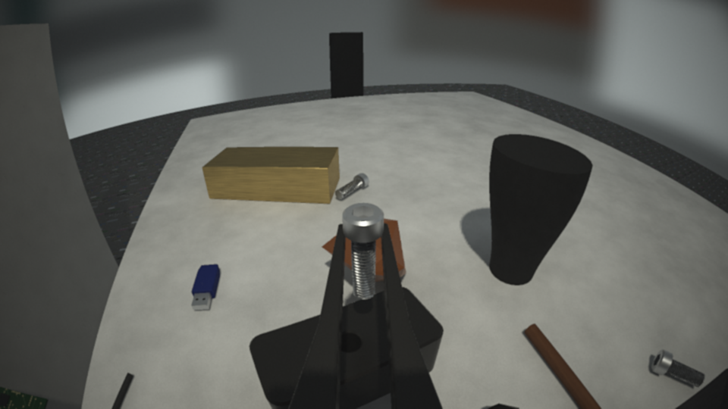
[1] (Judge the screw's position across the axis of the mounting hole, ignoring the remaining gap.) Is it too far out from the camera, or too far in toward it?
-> Too far out from the camera, 11.8 mm.
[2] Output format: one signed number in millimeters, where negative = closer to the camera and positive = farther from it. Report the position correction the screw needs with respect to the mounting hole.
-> -11.8
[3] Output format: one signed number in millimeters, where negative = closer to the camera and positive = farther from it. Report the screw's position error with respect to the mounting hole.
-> 11.8
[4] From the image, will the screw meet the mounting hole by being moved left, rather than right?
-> Yes
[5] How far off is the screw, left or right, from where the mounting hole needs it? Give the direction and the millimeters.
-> 7.6 mm right
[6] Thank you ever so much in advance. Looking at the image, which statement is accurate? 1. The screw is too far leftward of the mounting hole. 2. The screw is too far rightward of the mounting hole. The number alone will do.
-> 2
